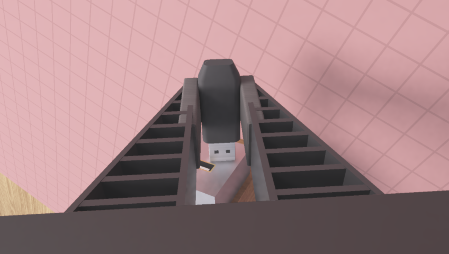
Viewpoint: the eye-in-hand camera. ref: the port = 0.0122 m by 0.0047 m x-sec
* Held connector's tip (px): (222, 158)
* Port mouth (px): (200, 164)
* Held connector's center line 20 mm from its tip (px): (220, 122)
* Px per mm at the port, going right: 2.2
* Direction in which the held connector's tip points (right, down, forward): [0.02, 0.83, 0.56]
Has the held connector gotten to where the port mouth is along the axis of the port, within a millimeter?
Yes
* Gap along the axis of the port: 0.3 mm
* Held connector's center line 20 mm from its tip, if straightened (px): (221, 123)
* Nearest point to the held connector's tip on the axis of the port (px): (200, 163)
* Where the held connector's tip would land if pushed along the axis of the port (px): (222, 158)
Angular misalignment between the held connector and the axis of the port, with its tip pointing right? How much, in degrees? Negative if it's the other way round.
1
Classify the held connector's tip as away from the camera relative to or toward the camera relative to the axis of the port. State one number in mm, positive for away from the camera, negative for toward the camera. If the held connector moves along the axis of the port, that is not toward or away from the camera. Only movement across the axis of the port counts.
3.4
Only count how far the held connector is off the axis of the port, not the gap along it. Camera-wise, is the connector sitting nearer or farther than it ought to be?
farther
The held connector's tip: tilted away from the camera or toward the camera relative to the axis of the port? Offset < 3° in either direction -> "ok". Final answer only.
ok
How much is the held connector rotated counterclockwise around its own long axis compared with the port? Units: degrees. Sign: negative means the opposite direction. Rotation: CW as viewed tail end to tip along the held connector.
30
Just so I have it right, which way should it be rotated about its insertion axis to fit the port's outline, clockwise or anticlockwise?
Clockwise
